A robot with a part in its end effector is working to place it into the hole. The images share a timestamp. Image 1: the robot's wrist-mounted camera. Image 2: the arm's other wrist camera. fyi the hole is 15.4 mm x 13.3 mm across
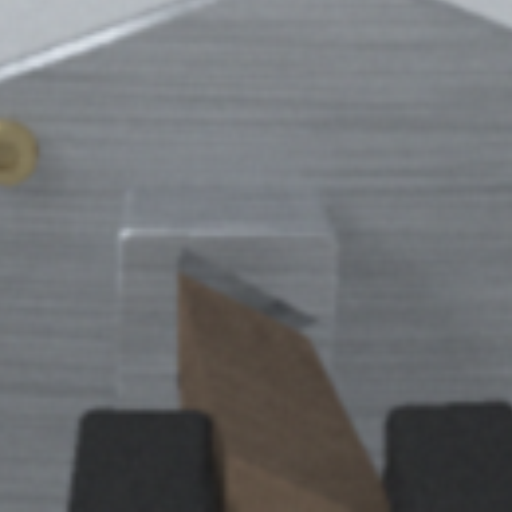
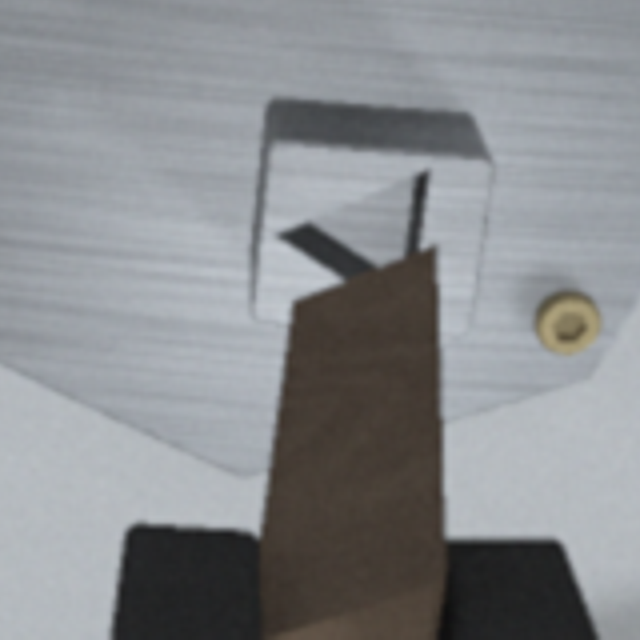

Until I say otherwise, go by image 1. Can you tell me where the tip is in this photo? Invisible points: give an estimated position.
(221, 338)
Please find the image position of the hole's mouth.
(225, 319)
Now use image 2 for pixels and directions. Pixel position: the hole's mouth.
(371, 243)
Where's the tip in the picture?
(383, 305)
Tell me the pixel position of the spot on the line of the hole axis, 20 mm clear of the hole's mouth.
(389, 335)
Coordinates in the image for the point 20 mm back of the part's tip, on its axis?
(379, 433)
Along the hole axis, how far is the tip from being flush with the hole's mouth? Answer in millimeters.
9 mm
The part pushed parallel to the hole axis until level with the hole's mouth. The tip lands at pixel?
(375, 264)
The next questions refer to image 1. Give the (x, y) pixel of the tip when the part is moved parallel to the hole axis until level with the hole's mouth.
(219, 300)
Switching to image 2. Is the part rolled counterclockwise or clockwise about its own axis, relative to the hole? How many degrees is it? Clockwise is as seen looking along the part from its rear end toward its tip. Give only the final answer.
1 degree counterclockwise
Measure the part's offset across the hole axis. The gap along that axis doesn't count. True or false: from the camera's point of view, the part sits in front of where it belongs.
False
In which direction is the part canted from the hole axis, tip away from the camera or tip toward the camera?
toward
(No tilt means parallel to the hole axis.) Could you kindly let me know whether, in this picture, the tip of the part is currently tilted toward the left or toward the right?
The tip is tilted toward the right.
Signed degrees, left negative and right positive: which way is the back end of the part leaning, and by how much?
-6°
